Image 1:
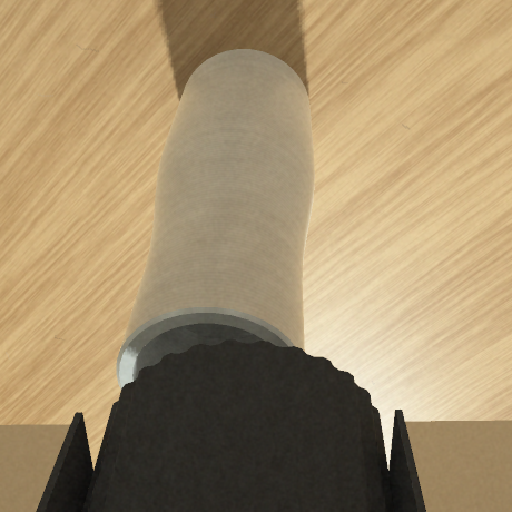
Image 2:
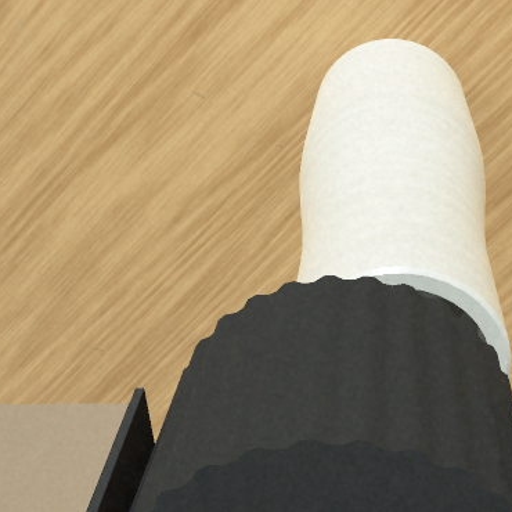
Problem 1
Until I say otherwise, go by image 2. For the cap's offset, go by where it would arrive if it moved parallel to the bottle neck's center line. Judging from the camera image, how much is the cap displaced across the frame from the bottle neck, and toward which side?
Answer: 4.8 mm toward the left

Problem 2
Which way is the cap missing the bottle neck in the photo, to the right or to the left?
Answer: It's missing it to the left.
